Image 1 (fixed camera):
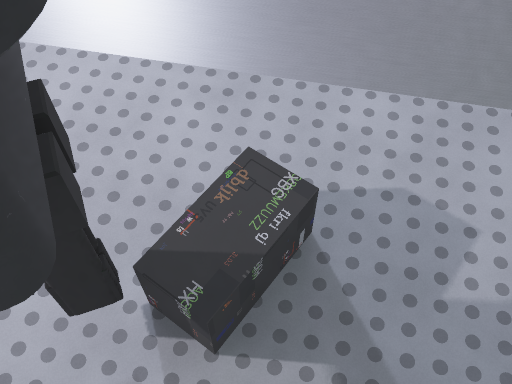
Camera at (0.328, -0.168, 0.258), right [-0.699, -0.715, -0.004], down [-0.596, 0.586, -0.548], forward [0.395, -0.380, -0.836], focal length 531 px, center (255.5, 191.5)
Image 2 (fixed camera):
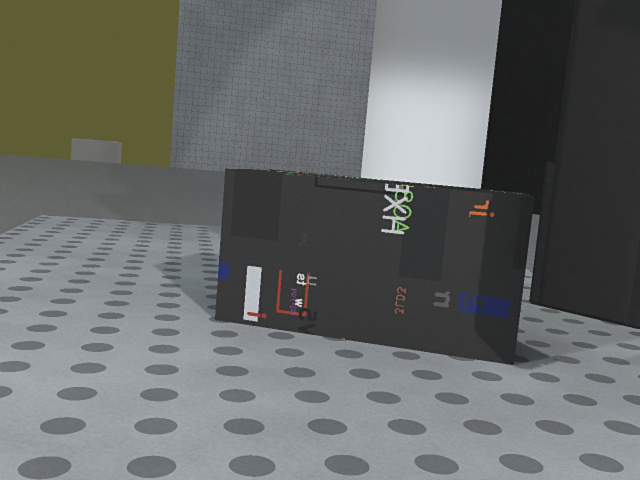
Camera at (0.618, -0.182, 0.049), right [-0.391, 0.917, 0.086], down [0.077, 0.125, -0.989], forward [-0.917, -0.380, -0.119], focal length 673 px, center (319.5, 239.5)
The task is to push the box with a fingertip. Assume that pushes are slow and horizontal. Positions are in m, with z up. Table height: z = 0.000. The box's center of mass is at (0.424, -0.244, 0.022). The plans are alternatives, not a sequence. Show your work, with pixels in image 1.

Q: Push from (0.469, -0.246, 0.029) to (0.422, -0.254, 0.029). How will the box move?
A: Center of mass: (232, 247)
Path: (176, 183) to (248, 230)
Looking along the push, its line passes 0.010 m left of the center of mass.
Pushing on the left turns it clockwise.
Answer: It slides, and turns clockwise by about 35° (seen from above).

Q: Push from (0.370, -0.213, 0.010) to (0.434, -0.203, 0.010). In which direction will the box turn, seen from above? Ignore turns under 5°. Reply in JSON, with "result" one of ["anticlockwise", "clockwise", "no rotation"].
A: Center of mass: (232, 247)
Path: (264, 378) to (159, 297)
Looking along the push, its line passes 0.039 m left of the center of mass.
Pushing on the left turns it clockwise.
Answer: {"result": "clockwise"}

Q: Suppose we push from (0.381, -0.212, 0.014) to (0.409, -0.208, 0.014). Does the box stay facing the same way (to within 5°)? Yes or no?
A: Center of mass: (232, 247)
Path: (245, 359) to (197, 322)
Looking along the push, its line passes 0.038 m left of the center of mass.
Pushing on the left turns it clockwise.
Answer: No

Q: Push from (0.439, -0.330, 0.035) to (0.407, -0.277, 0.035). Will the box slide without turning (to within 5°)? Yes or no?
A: Center of mass: (232, 247)
Path: (326, 121) to (303, 215)
Looking along the push, its line passes 0.031 m left of the center of mass.
Pushing on the left turns it clockwise.
Answer: No
